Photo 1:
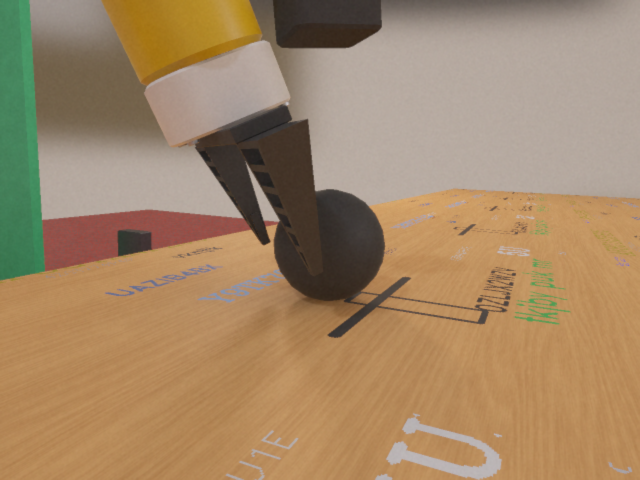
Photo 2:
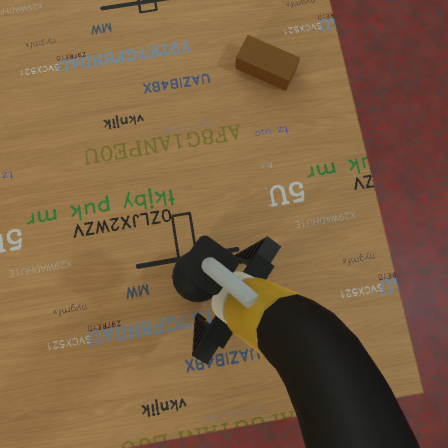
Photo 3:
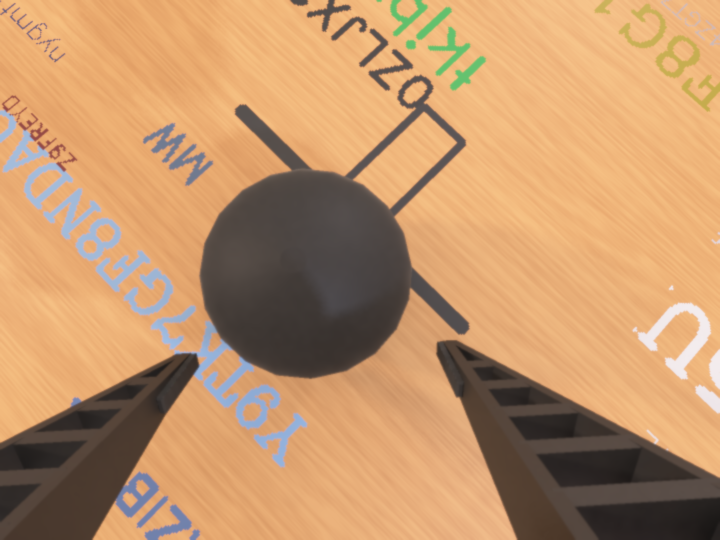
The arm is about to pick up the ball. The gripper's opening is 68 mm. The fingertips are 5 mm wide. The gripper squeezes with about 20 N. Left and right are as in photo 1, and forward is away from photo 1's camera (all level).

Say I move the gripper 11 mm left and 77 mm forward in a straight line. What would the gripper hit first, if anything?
The ball
